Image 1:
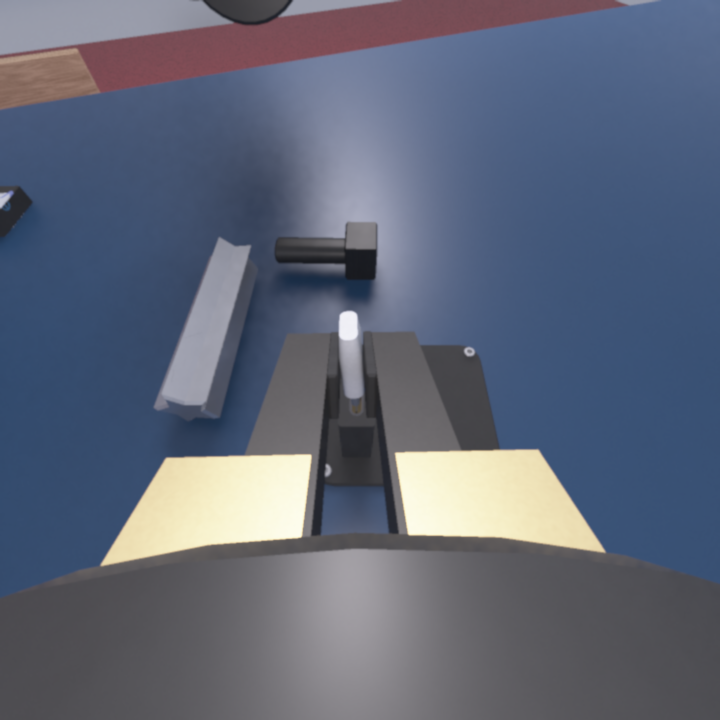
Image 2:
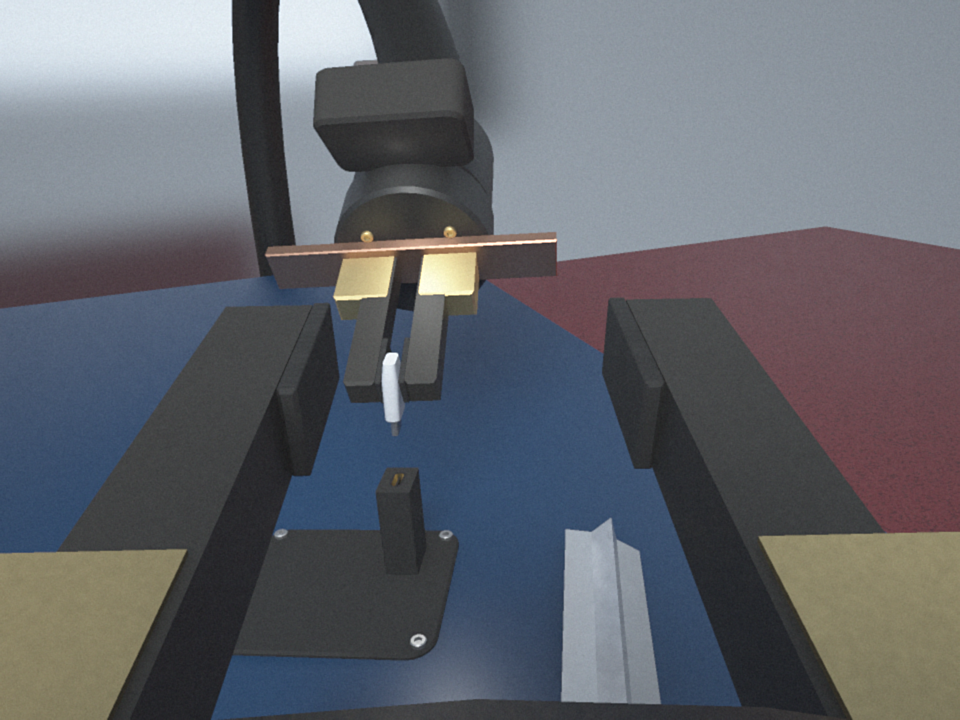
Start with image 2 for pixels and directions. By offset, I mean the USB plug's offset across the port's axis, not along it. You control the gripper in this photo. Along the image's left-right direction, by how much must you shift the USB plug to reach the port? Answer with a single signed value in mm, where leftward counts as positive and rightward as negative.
+1.8 mm
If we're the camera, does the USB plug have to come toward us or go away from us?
toward us
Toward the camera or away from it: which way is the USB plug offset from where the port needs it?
Away
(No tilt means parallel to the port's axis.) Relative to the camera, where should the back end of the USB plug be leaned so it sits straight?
Away from the camera
